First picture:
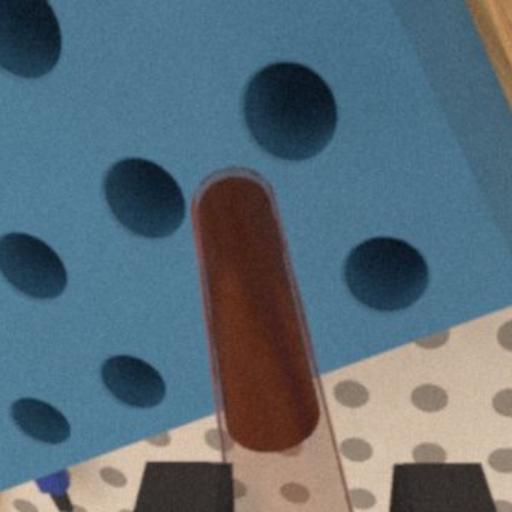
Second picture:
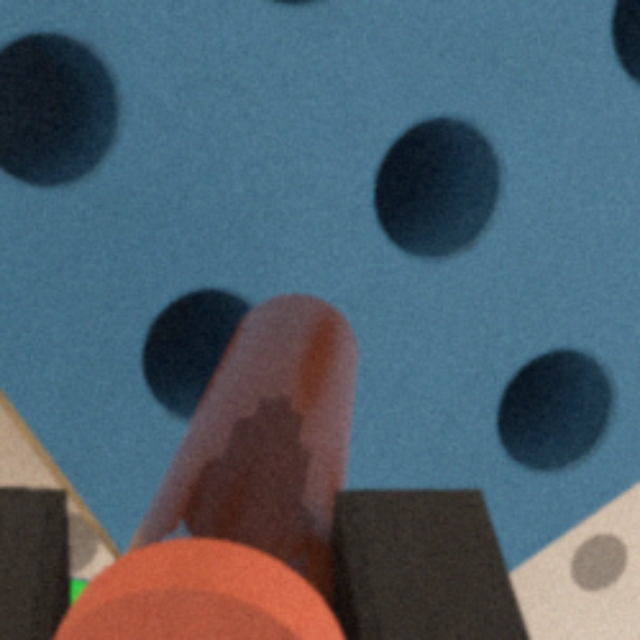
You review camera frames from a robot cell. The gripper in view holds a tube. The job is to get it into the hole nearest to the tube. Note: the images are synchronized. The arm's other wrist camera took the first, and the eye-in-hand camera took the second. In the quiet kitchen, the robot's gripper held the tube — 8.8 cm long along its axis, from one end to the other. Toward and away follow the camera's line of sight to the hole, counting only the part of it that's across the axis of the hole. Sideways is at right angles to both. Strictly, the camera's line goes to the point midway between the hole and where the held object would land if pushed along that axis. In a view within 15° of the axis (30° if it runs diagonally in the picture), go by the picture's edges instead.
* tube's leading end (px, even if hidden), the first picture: (233, 206)
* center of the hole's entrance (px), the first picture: (289, 115)
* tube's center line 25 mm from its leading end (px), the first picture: (251, 301)
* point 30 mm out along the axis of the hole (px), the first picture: (241, 211)
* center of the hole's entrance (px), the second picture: (207, 357)
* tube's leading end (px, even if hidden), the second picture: (293, 356)
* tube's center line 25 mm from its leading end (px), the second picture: (276, 416)
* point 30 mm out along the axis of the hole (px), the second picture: (281, 418)
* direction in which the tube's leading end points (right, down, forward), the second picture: [0.17, -0.40, 0.90]
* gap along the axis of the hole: 21.6 mm
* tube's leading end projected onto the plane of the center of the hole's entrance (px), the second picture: (239, 319)
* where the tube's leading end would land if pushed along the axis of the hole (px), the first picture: (267, 139)
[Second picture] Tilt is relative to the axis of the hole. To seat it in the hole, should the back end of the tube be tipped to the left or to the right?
right
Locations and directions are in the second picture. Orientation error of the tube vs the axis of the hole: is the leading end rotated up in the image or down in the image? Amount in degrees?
up, 1°
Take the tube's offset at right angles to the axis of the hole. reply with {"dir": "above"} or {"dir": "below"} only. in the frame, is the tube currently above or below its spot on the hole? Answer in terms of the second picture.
{"dir": "above"}
